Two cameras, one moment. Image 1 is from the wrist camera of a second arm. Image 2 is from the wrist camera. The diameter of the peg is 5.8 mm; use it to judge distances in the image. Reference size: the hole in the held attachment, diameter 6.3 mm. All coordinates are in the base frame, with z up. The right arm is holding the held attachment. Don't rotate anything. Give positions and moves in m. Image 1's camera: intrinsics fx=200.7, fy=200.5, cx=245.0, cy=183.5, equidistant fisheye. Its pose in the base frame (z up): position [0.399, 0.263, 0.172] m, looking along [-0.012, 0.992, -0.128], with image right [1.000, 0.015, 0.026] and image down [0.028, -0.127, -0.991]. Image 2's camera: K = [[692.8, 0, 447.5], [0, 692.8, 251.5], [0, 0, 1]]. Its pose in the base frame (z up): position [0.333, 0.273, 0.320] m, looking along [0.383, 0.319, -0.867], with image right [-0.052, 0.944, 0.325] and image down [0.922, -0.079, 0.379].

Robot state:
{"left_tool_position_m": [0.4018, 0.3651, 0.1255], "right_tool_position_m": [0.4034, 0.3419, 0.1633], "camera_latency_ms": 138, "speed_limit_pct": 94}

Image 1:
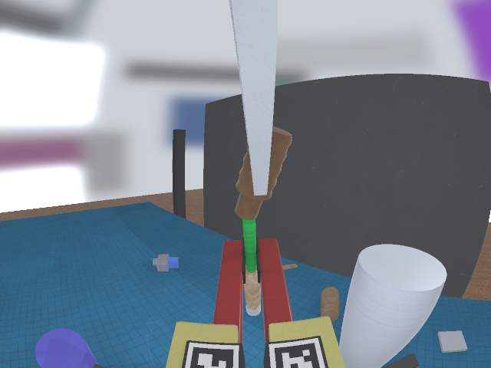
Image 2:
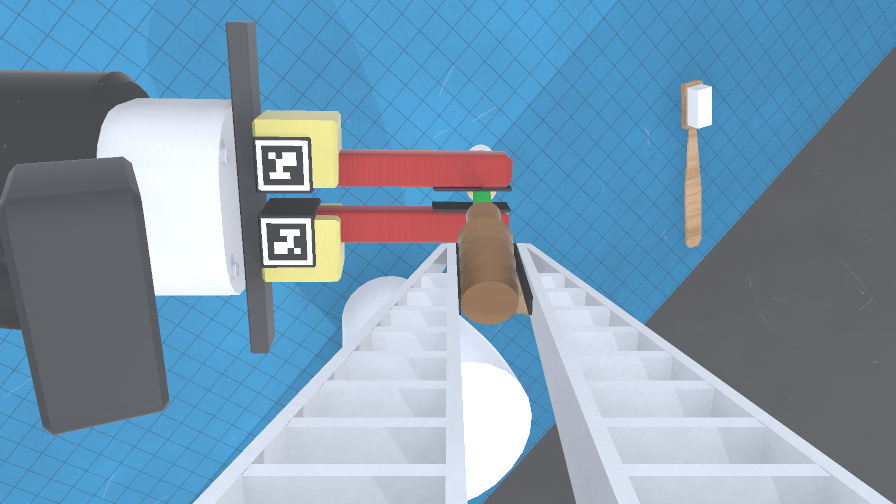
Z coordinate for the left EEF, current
0.1255 m

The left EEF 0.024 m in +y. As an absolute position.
[0.4018, 0.3891, 0.1255]

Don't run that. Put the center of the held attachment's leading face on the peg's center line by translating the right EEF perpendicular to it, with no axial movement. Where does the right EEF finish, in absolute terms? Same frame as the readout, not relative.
[0.4047, 0.3418, 0.1633]

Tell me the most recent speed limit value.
94%
